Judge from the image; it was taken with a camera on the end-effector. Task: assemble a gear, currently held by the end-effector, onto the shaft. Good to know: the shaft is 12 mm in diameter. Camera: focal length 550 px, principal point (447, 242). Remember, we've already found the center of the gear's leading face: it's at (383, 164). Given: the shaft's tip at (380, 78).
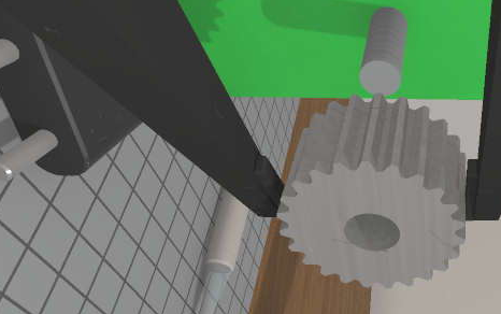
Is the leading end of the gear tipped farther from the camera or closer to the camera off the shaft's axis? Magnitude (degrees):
1.3 degrees farther

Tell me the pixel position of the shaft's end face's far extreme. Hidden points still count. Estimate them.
(377, 95)

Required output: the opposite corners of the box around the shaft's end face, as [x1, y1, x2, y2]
[359, 60, 400, 96]

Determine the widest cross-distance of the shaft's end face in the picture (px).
42

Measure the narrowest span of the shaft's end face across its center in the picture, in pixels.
35

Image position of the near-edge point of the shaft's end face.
(382, 60)

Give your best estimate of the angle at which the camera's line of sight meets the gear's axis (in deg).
41.6

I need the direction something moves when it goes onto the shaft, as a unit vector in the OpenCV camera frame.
[0.02, -0.77, 0.64]

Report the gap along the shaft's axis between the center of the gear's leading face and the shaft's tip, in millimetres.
36.0

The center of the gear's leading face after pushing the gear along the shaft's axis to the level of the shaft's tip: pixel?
(394, 80)
